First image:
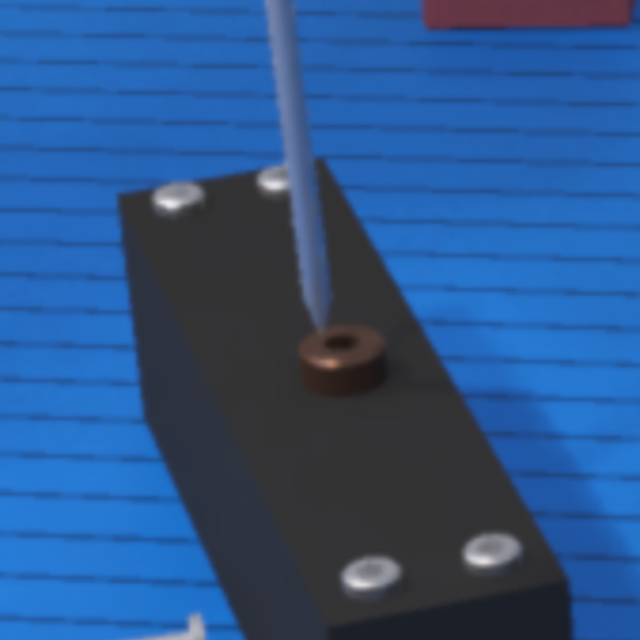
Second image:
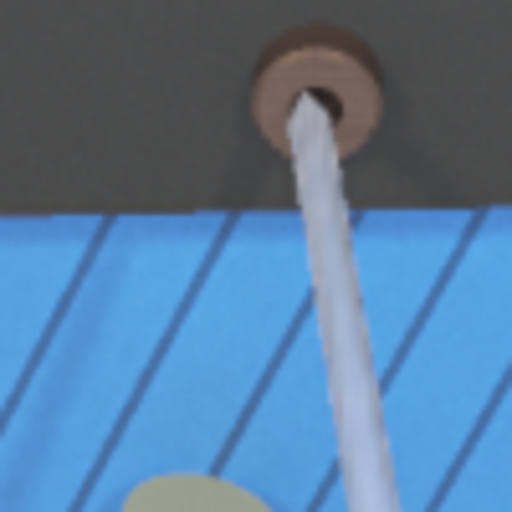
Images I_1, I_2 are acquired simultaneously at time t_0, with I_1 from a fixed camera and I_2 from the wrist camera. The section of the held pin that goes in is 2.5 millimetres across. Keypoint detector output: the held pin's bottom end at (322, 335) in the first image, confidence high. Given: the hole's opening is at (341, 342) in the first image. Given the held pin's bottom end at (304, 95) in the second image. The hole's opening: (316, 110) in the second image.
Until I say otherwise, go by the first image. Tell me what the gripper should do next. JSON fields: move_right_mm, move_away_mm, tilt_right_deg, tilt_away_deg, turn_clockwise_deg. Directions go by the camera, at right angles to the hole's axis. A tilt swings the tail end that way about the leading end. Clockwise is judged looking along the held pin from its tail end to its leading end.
{"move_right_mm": 1.7, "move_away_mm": 0.9, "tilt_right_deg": 1, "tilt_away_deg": -6, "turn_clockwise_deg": 0}

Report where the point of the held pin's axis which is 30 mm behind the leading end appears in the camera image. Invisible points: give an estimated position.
(282, 23)

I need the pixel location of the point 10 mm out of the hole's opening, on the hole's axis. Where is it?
(331, 245)

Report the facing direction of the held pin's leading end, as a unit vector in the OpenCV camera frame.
[0.09, 0.93, 0.36]

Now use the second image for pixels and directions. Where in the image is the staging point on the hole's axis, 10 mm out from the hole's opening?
(311, 195)

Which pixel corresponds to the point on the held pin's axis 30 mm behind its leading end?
(351, 376)

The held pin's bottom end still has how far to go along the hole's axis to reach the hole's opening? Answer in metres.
0.001 m

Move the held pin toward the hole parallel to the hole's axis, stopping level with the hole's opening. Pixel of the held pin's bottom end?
(305, 84)

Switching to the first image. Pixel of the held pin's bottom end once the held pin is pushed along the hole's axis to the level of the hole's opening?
(323, 349)
